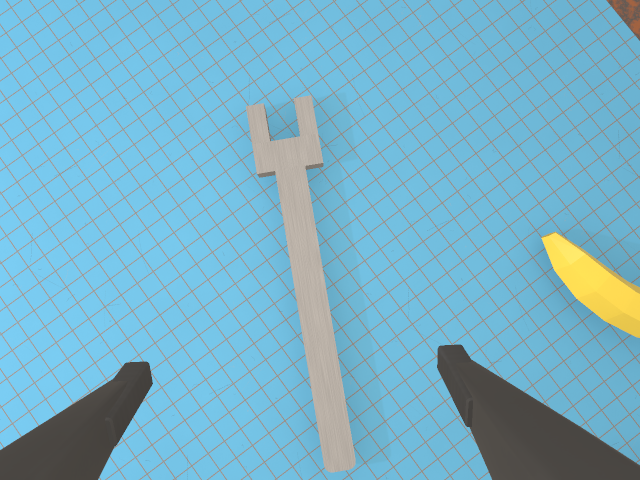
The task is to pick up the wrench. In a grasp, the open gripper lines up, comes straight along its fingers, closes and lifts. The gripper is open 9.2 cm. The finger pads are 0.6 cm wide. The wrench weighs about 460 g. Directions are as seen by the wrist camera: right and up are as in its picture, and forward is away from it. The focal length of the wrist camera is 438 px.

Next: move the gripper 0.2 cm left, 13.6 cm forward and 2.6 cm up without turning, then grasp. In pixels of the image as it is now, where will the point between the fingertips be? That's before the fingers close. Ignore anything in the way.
(304, 262)

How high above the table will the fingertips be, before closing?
0.8 cm

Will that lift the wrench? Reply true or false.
true
